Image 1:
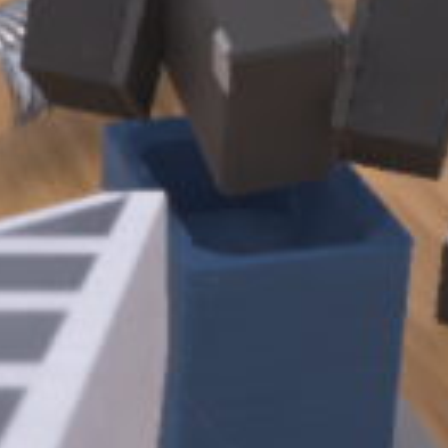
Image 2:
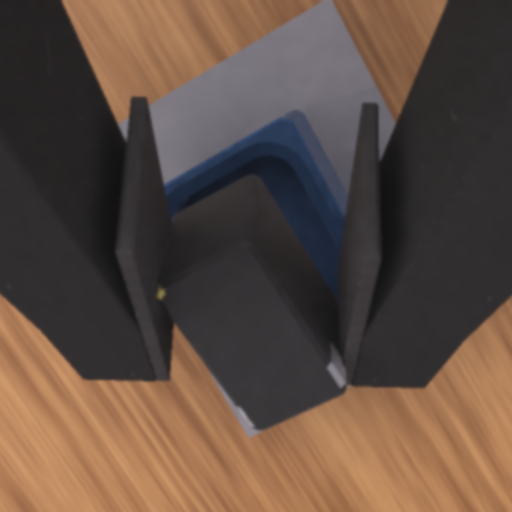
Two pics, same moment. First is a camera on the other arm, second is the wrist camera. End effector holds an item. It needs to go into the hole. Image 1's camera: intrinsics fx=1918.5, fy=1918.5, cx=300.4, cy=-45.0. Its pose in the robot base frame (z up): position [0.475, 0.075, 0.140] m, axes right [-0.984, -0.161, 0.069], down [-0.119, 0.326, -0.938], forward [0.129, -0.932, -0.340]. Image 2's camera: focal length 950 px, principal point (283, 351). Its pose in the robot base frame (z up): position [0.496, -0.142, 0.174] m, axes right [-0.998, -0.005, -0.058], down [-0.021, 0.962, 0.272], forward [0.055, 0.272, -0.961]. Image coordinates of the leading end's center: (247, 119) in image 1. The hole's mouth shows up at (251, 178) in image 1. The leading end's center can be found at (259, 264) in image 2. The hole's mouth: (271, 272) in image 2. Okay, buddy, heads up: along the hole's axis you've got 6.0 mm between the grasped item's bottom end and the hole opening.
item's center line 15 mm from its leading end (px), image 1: (253, 15)
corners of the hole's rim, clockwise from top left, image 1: (131, 129), (286, 115), (381, 231), (209, 251)
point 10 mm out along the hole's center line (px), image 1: (256, 96)
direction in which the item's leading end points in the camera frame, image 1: [-0.06, 0.80, 0.60]
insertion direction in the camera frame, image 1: [-0.07, 0.94, 0.34]
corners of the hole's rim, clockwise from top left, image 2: (159, 213), (279, 144), (382, 331), (264, 392)
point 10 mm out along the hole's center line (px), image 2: (266, 287)
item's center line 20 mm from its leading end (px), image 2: (252, 344)
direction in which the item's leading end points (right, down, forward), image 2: [0.02, -0.54, 0.84]
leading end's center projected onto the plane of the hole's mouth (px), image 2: (262, 256)
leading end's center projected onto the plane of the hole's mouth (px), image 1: (243, 167)

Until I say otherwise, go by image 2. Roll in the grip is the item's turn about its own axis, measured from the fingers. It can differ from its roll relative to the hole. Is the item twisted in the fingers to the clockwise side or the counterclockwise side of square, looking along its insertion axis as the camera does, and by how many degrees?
the counterclockwise side, 31 degrees

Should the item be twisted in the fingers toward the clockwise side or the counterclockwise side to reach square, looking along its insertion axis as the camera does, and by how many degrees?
the clockwise side, 31 degrees

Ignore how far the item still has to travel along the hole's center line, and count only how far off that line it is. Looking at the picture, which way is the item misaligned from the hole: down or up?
Up

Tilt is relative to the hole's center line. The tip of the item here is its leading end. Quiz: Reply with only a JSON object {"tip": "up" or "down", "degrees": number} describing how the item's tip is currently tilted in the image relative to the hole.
{"tip": "up", "degrees": 17}

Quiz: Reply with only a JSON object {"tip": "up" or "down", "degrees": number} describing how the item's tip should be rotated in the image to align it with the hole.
{"tip": "down", "degrees": 17}
